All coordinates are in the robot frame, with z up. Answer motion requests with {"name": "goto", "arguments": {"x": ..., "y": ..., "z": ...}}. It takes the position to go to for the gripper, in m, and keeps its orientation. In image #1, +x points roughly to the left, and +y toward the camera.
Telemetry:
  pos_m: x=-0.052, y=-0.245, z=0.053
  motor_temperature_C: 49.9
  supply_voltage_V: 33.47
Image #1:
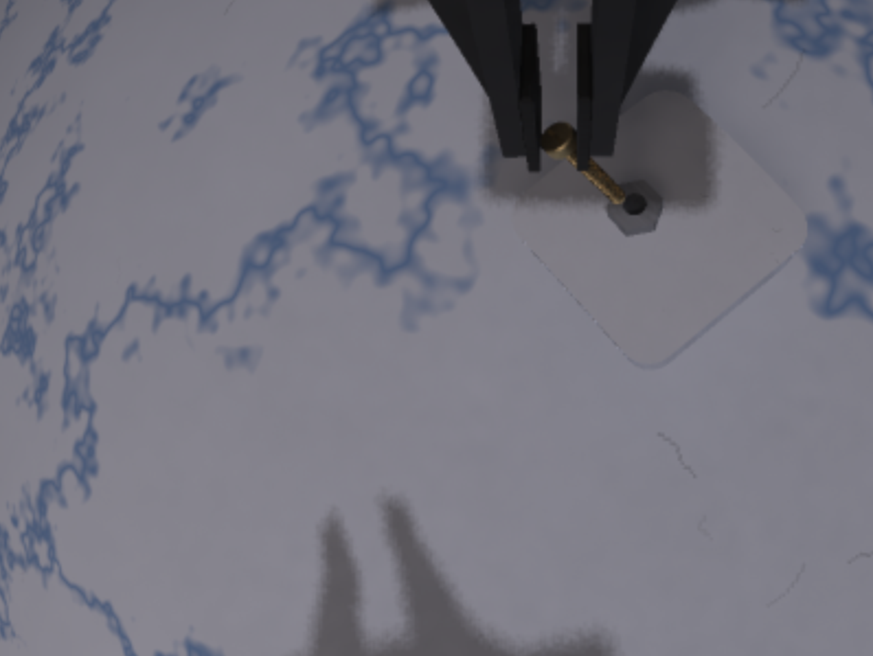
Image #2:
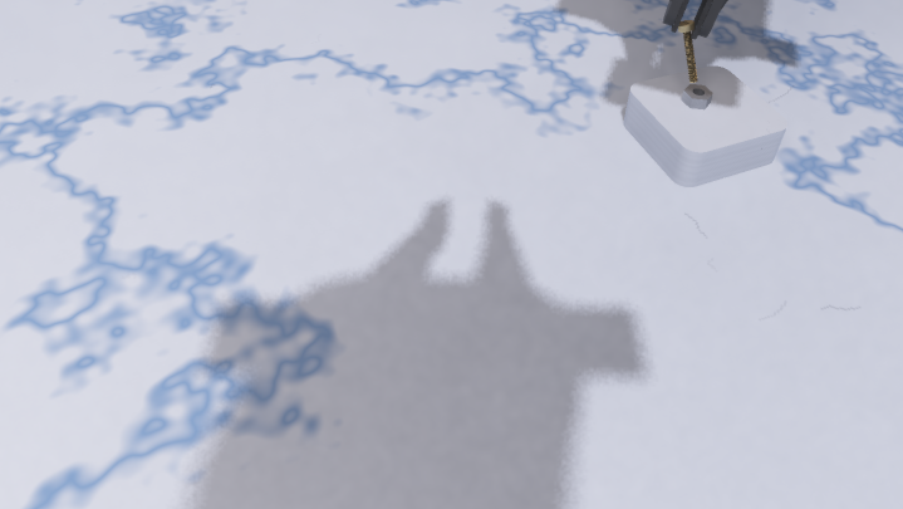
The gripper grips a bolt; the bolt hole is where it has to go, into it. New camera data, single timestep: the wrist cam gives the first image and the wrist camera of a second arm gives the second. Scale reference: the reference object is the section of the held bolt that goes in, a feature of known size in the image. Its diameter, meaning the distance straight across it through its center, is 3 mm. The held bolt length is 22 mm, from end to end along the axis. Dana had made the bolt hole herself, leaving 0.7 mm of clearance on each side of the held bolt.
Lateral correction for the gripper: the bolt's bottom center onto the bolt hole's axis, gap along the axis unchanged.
{"name": "goto", "arguments": {"x": -0.055, "y": -0.245, "z": 0.053}}
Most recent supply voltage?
33.47 V
